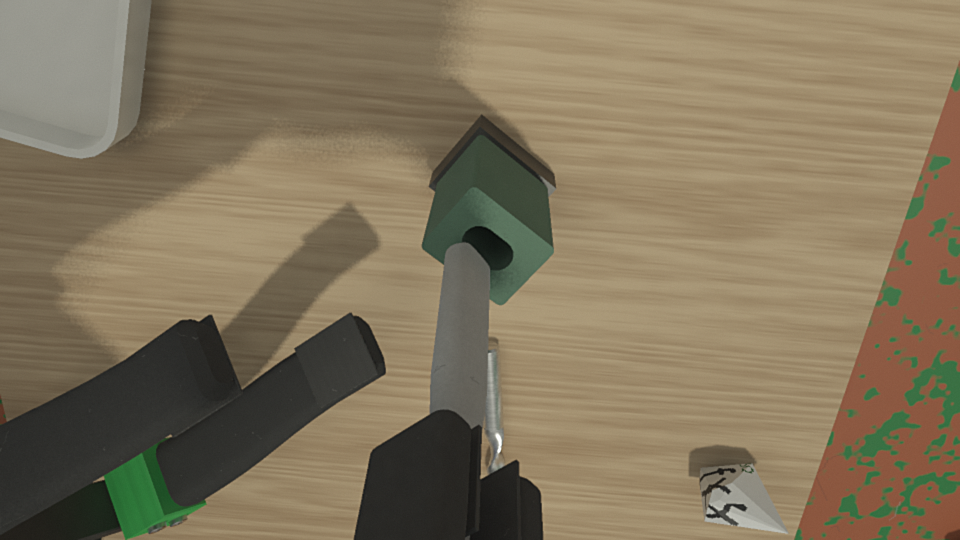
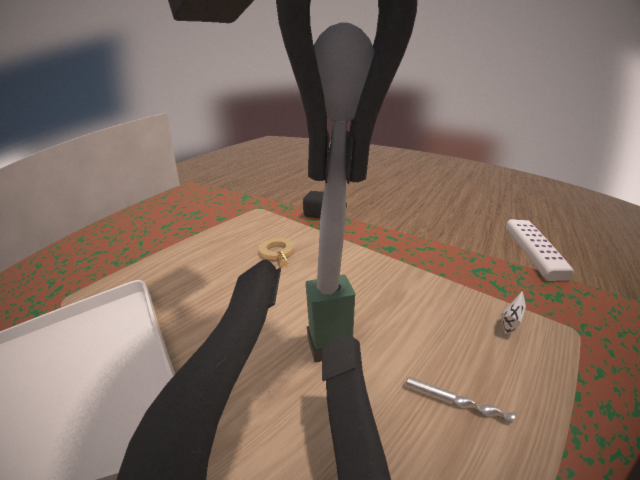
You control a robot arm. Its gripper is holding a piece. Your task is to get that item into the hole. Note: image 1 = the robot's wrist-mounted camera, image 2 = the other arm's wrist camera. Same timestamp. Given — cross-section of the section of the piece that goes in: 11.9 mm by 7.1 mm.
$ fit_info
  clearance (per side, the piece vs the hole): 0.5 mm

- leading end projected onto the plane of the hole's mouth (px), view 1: (468, 253)
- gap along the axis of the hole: 0 mm
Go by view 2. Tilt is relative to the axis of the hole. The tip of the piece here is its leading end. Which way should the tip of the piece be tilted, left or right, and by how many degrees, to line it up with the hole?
Right, 4.8 degrees
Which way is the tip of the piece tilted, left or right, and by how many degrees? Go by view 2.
Left, 4.8 degrees
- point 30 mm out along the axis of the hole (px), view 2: (328, 241)
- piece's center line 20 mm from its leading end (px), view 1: (464, 304)
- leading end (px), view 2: (327, 292)
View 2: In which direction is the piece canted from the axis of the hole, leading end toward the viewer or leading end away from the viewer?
away
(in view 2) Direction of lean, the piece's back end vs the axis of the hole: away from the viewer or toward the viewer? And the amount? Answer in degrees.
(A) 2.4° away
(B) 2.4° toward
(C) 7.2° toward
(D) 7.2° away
B
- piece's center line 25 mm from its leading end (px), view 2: (330, 254)
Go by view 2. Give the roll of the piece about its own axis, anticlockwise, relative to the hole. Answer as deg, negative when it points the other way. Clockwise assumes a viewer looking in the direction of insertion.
-11.8
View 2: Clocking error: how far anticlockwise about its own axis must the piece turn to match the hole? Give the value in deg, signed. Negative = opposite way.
11.8
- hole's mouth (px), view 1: (487, 248)
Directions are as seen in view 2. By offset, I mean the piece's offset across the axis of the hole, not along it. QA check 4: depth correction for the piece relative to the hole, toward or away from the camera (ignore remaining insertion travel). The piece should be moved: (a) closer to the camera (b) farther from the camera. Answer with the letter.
b
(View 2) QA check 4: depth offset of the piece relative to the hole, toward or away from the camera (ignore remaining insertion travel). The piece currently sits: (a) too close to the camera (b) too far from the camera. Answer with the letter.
a
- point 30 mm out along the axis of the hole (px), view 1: (482, 314)
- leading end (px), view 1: (468, 254)
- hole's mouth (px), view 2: (329, 287)
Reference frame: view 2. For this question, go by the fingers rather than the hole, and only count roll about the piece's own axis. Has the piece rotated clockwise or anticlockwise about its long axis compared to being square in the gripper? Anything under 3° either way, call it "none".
none
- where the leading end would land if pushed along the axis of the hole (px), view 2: (327, 292)
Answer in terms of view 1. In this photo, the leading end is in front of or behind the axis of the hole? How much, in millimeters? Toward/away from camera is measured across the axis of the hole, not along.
2 mm behind
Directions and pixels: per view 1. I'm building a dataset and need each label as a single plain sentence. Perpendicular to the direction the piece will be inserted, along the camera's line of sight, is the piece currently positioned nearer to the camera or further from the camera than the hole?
It is positioned further from the camera.
